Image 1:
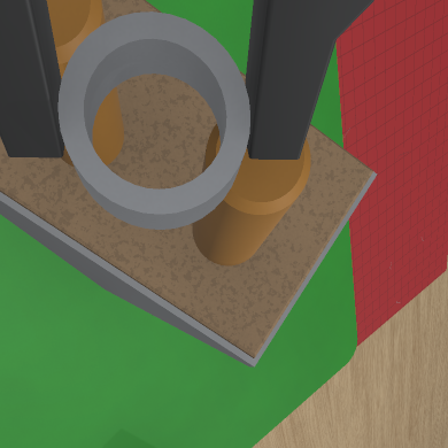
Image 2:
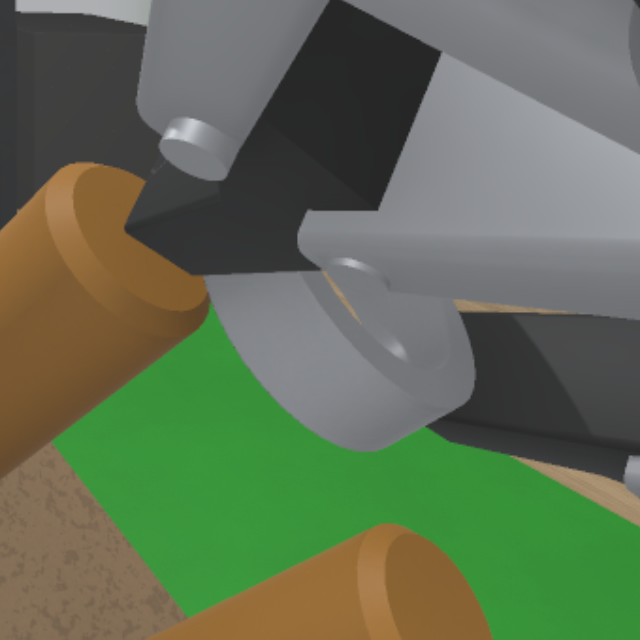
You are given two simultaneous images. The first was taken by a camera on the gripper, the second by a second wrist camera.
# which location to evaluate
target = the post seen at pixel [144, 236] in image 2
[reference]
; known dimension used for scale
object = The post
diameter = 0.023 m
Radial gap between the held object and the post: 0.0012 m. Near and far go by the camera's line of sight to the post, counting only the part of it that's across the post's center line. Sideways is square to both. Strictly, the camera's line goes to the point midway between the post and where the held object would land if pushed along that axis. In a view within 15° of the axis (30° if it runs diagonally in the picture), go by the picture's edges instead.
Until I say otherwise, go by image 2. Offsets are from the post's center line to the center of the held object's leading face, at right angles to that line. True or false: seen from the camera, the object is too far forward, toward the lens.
False
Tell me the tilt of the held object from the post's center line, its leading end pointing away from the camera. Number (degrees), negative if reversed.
0
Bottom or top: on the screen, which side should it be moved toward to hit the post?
top
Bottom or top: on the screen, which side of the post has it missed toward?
bottom
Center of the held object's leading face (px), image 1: (157, 141)
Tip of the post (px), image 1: (260, 155)
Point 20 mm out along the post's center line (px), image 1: (281, 107)
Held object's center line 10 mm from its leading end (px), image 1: (156, 117)
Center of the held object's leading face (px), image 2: (306, 318)
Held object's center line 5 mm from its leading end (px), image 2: (338, 296)
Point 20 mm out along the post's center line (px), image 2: (276, 118)
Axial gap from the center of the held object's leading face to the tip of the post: 4 mm
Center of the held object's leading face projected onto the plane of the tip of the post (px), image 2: (284, 334)
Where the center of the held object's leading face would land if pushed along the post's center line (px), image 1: (157, 149)
